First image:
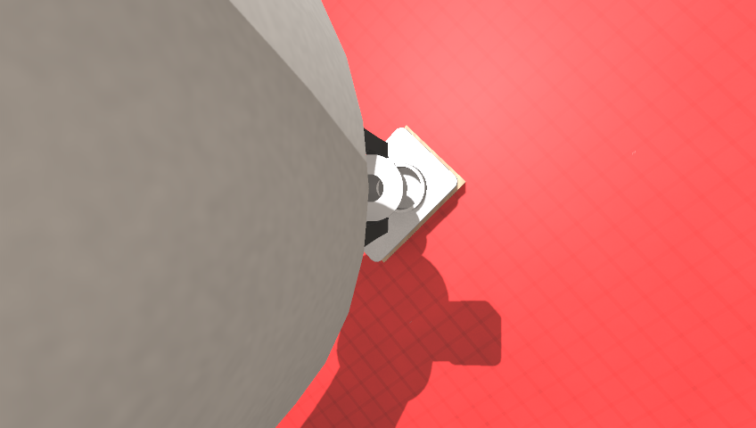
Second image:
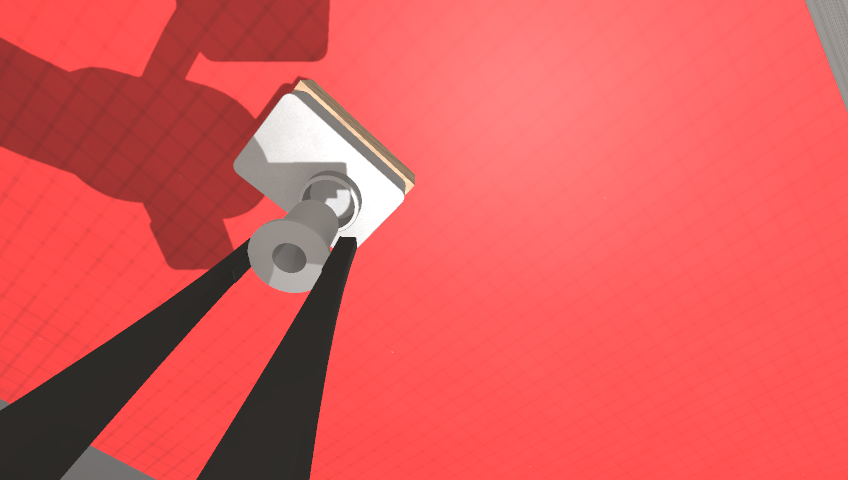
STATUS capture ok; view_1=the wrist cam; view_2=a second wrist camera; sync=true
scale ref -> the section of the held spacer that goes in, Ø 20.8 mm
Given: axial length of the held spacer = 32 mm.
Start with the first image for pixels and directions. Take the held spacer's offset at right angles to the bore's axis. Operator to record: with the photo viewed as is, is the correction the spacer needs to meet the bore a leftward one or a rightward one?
Rightward

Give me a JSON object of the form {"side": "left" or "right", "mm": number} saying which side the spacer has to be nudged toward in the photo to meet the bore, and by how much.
{"side": "right", "mm": 1}
